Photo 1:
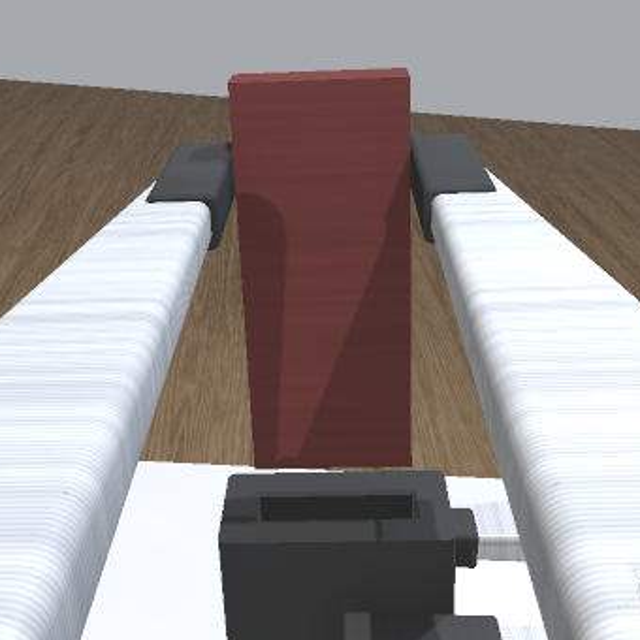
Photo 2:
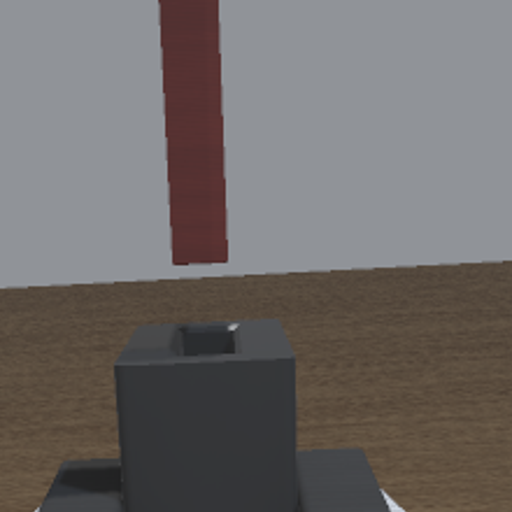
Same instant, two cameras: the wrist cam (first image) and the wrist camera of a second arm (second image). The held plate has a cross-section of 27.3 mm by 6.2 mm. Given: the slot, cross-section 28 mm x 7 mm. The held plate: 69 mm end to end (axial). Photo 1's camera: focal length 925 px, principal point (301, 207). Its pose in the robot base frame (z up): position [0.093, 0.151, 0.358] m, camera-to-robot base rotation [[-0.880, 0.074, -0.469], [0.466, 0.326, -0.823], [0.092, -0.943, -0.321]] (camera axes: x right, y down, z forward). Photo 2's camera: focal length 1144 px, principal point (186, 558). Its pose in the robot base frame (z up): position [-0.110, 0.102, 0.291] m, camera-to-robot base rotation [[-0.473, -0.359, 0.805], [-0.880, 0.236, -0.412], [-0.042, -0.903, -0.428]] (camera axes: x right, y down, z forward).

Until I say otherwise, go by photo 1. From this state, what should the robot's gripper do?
It's lined up and straight, so guide it straight in.

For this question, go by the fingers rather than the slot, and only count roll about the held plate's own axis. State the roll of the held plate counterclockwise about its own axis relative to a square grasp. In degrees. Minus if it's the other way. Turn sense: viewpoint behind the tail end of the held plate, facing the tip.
0
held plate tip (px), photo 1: (332, 458)
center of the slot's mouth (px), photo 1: (335, 504)
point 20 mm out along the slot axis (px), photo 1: (332, 408)
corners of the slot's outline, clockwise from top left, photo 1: (259, 494), (412, 491), (415, 516), (256, 518)
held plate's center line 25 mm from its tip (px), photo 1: (328, 331)
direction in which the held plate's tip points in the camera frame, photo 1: [0.04, 0.94, 0.33]
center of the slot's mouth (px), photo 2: (206, 339)
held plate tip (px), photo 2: (202, 257)
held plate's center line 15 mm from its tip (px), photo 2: (196, 126)
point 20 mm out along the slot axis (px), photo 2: (199, 170)
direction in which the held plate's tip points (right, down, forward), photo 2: [0.05, 0.95, 0.30]
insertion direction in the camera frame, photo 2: [0.05, 0.95, 0.30]
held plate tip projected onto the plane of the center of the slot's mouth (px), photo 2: (206, 339)
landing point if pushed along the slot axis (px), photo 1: (334, 505)
